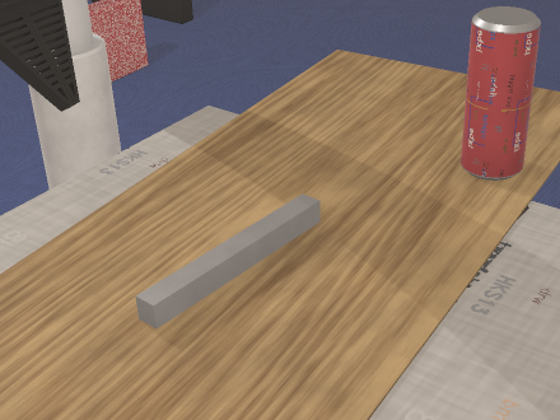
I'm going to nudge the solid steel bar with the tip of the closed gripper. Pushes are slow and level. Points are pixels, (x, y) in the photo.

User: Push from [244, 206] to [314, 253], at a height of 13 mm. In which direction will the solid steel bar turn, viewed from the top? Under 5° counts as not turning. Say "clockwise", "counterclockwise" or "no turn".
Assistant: clockwise
